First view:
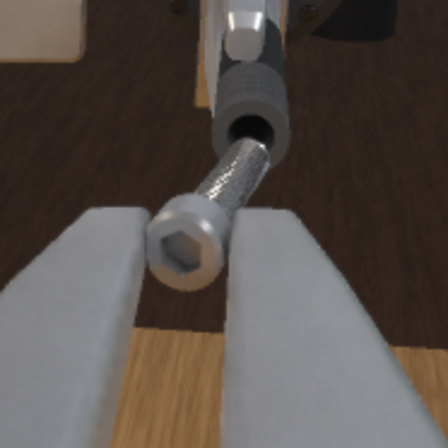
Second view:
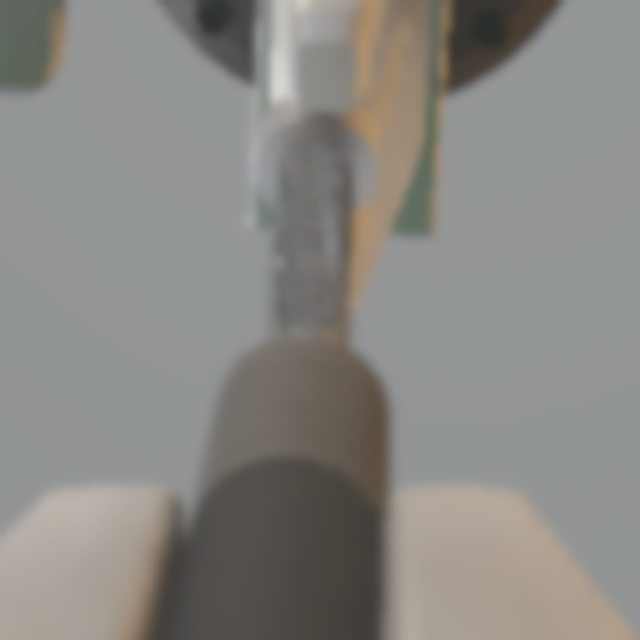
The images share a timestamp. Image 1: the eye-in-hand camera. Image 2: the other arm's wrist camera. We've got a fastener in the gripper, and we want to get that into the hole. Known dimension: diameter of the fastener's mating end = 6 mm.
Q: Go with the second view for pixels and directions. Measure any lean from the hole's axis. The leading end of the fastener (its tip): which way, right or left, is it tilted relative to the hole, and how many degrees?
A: Right, 2°
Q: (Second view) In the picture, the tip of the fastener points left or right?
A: right
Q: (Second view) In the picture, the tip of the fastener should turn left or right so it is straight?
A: left
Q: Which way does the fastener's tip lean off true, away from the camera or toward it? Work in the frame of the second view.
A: Away
